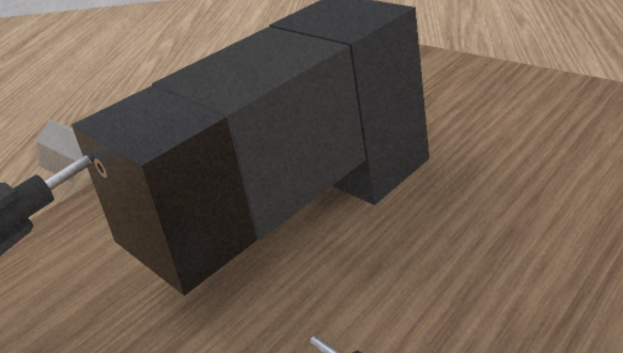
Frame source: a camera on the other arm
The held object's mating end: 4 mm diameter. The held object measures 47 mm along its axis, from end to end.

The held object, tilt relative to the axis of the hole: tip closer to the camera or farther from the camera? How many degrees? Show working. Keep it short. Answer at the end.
If it were straight, the held object would be seen about 74° from end-on
It's seen about 73° from end-on
Its tail end leans 74 - 73 = 1° closer to the camera, so its tip points farther from the camera
Answer: farther, 1 degree
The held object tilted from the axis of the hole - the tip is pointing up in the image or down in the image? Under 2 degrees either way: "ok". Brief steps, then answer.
Tip at [90, 158]
30 mm back along its center line: [11, 208]
If it were straight, that would be at [7, 203]
The difference has a component of 6.7 px down in the image
At about 3.03 px/mm, that's 6.7 / 3.03 = 2.2 mm
Its tail end leans asin(2.2 / 30) = 4° that way, so its tip points up in the image
Answer: up
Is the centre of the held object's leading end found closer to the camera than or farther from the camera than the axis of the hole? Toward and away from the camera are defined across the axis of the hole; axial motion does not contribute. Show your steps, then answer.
Tip at [90, 158], hole at [100, 168]
Gap along the axis ≈ 0.2 mm
Pushed straight in, it lands at [90, 158]
Its miss has a component of 3.9 px farther from the camera
Scale that way ≈ 0.84 px/mm
Offset = 3.9 / 0.84 = 4.6 mm
Answer: farther
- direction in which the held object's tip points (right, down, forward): [0.63, -0.46, 0.63]
